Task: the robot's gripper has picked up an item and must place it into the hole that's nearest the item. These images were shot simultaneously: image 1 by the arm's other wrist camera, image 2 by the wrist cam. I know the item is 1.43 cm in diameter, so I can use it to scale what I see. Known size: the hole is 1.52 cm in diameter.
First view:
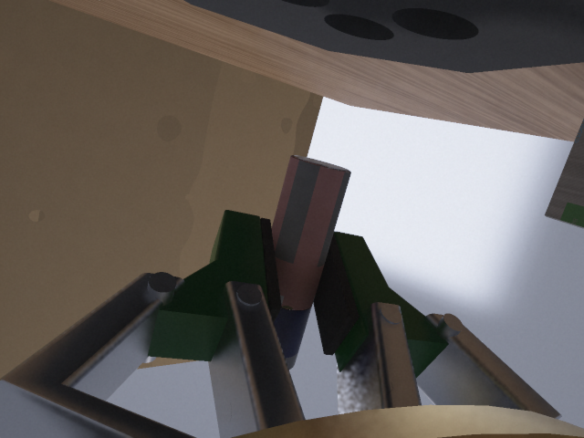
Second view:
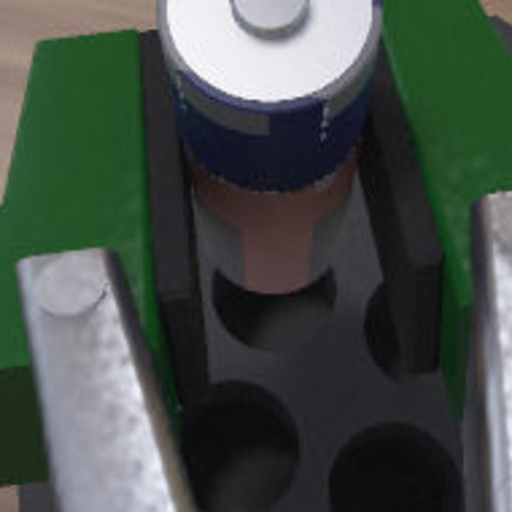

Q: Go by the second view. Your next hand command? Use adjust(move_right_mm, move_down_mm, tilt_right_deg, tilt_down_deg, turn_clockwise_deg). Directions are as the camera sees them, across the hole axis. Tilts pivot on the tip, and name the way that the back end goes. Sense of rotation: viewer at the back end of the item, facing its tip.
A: adjust(0.0, -0.1, 0, 0, 0)
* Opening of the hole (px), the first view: (358, 27)
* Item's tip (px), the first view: (321, 162)
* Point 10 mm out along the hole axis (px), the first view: (345, 75)
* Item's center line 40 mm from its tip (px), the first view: (277, 320)
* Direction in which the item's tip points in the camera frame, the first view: [0.25, -0.94, -0.21]
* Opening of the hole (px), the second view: (273, 288)
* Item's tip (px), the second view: (272, 222)
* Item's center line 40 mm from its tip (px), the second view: (270, 66)
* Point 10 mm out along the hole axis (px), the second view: (273, 268)
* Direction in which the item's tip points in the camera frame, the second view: [0.01, 0.44, 0.90]
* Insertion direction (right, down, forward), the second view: [0.01, 0.44, 0.90]
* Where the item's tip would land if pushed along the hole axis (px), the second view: (273, 288)
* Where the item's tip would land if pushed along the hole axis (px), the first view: (358, 27)
